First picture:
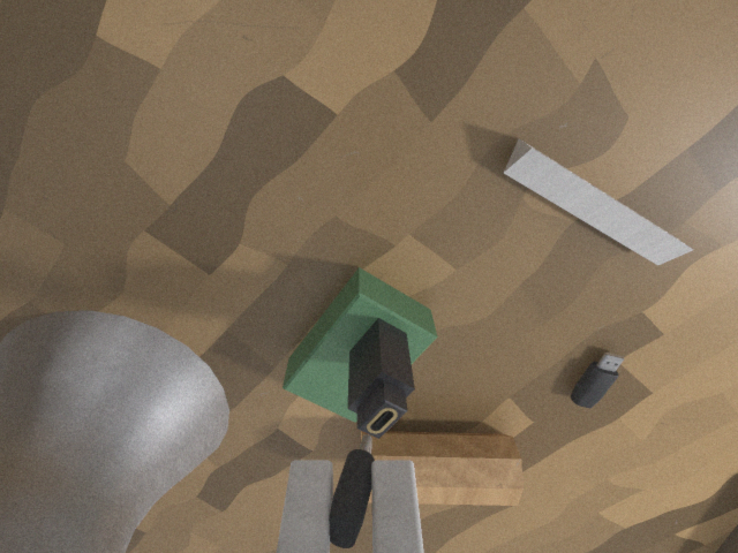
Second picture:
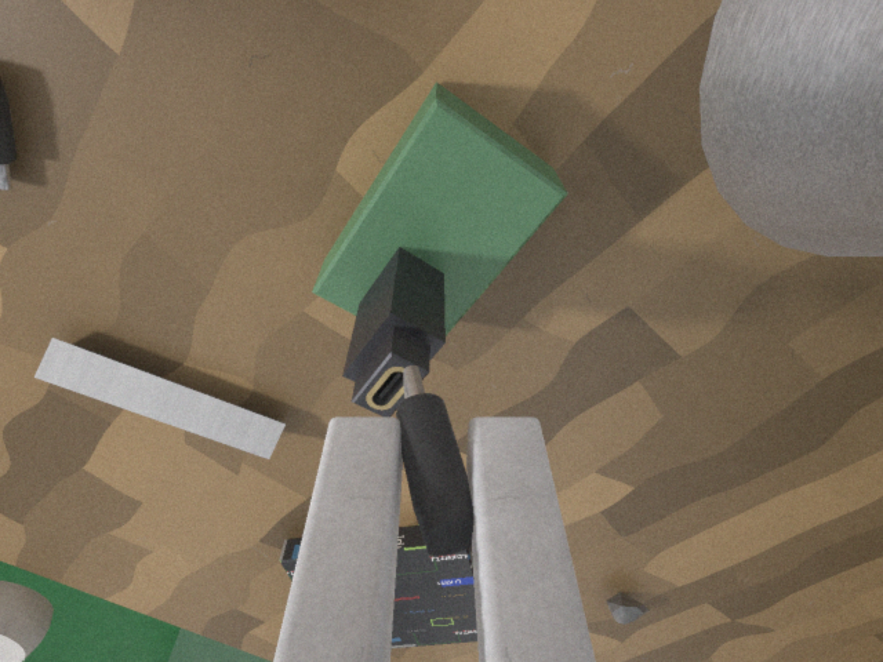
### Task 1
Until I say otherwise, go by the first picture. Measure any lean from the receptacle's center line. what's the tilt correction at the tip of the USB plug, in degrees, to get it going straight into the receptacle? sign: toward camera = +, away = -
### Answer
+8.6°
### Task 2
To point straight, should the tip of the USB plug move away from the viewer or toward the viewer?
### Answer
toward
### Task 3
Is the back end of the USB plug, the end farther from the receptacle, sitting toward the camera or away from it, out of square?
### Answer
Toward the camera
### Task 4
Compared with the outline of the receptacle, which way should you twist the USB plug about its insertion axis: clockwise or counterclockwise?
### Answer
Twist it clockwise.
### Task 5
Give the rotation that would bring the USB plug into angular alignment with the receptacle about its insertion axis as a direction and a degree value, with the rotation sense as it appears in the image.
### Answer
clockwise 34.2 deg
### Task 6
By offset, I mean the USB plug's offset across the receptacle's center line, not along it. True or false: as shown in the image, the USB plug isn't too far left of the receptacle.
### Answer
False
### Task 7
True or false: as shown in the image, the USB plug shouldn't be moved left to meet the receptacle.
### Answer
True
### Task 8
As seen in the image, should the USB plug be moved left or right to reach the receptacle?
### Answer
Right
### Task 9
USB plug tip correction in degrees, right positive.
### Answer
-13.0
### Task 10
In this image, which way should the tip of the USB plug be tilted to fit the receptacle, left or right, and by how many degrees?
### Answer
Left, 13.0 degrees
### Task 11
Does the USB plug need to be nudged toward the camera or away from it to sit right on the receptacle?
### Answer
Toward it
